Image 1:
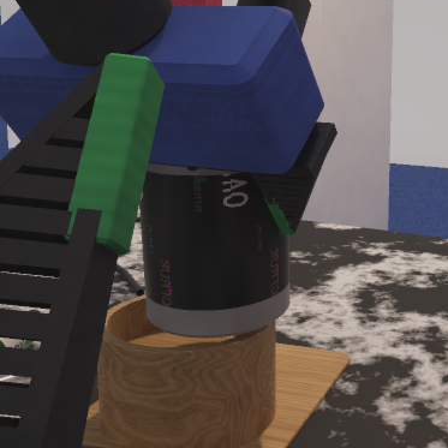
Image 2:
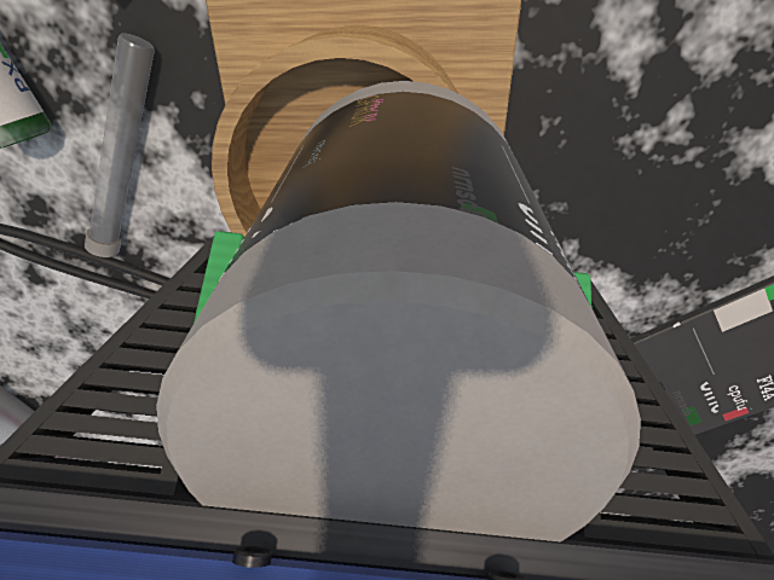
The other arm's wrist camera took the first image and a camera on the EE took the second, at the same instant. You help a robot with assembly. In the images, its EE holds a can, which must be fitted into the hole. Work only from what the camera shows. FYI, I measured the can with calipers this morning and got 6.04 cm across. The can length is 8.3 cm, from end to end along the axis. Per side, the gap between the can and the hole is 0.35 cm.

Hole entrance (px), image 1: (188, 315)
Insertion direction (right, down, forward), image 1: [-0.02, 0.99, 0.15]
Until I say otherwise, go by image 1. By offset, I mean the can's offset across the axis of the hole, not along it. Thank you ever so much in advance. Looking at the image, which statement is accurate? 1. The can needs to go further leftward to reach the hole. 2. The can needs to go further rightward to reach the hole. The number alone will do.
1
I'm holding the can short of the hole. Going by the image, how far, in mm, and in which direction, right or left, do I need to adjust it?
13.4 mm, left
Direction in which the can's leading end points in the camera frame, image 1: [0.00, 0.98, 0.20]
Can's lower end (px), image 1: (220, 309)
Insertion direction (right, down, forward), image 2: [0.04, -0.55, 0.83]
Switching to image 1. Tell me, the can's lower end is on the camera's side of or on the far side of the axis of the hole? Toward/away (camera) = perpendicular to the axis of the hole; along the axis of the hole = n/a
Camera's side
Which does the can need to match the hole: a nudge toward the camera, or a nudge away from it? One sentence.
It needs a nudge away from the camera.
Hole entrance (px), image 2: (347, 192)
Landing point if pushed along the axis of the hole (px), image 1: (220, 320)
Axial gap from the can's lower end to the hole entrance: 5.0 mm
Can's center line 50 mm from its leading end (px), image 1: (215, 197)
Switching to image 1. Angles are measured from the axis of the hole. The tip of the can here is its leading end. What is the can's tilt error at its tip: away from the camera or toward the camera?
The tip is off by 2.5° away from the camera.
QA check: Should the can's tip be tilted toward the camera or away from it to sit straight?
The tip should be tilted 2.5° toward the camera.
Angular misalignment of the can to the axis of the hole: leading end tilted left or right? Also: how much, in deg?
Right, 1.9 degrees
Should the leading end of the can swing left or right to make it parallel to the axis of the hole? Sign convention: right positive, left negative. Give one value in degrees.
-1.9
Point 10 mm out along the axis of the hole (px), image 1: (188, 294)
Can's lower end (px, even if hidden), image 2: (402, 199)
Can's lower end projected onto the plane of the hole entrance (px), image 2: (402, 193)
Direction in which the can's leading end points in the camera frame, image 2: [0.05, -0.60, 0.80]
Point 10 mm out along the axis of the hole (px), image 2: (343, 205)
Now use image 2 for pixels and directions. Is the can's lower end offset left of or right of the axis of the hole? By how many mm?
Right, 15.4 mm
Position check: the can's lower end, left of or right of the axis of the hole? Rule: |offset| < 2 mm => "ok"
Right
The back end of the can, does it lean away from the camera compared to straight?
Yes
